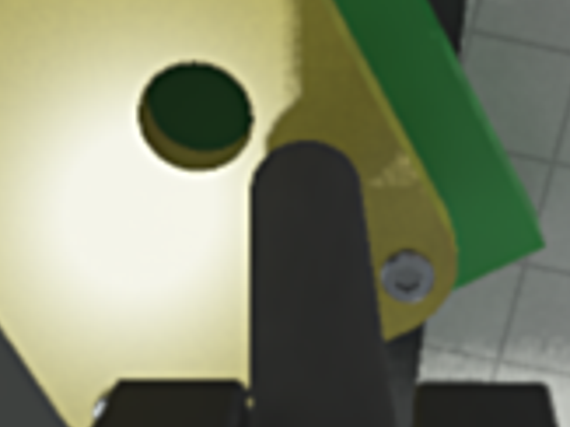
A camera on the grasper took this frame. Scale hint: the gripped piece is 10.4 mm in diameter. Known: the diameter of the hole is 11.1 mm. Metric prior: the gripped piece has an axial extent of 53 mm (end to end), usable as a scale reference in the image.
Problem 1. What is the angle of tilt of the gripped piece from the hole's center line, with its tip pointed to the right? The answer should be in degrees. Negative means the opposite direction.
-7

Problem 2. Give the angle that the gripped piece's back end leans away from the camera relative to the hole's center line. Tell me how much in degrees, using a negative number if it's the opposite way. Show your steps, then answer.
Tip at (304, 184)
30 mm back along its center line: (318, 373)
If it were straight, that would be at (284, 323)
The difference has a component of 42.3 px further from the camera
At about 12.2 px/mm, that's 42.3 / 12.2 = 3.5 mm
Its back end leans asin(3.5 / 30) = 7° that way, so its tip points nearer to the camera
So: 7

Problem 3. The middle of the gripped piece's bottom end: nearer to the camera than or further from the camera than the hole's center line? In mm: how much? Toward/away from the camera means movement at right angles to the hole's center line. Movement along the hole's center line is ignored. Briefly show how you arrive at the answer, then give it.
Tip at (304, 184), hole at (195, 117)
Gap along the axis ≈ 4.0 mm
Pushed straight in, it lands at (306, 170)
Its miss has a component of 22.0 px further from the camera
Scale that way ≈ 9.98 px/mm
Offset = 22.0 / 9.98 = 2.2 mm
So: 2.2 mm further
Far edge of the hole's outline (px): (182, 171)
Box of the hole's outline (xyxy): [136, 60, 254, 173]
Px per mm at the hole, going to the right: 10.7
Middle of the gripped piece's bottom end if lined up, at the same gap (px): (190, 130)
